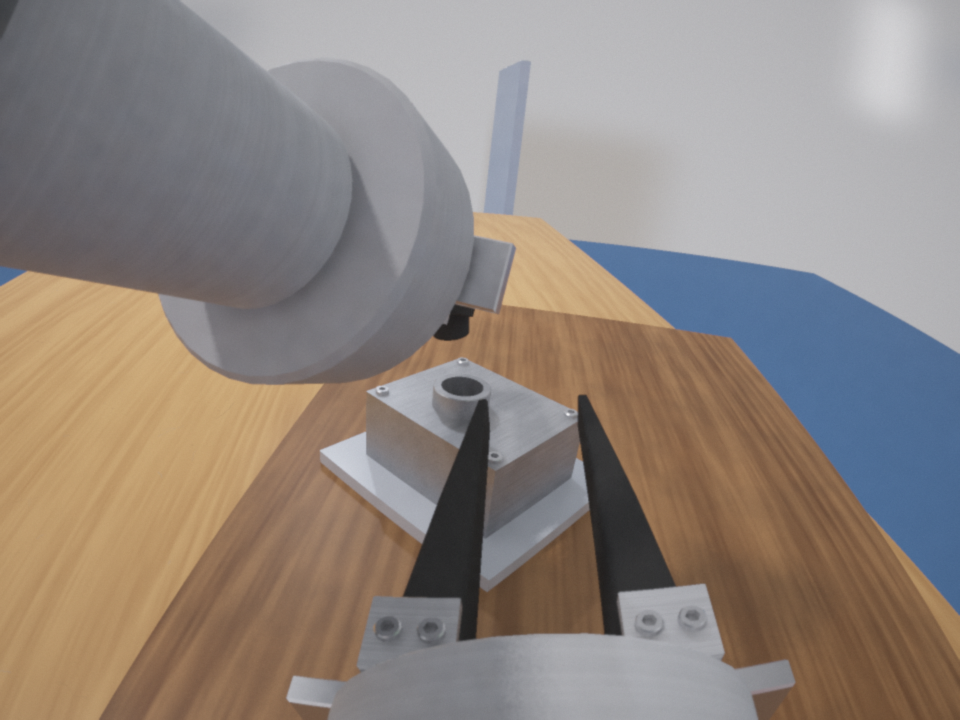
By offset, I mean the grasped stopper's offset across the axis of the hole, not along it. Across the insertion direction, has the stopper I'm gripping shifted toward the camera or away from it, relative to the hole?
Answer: It has shifted away from the camera.
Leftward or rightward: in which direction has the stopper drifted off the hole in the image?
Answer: Leftward
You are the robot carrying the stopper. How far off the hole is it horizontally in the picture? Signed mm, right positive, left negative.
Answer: -8 mm
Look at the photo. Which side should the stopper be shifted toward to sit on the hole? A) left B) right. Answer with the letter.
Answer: B
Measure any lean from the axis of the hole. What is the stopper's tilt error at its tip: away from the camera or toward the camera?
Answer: The tip is off by 3.7° away from the camera.
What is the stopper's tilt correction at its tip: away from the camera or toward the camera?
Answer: The tip needs 3.7° toward the camera.
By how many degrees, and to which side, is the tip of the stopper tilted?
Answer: 9.2° to the right
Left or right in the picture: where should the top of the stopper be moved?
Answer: Right
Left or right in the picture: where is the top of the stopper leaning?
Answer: Left
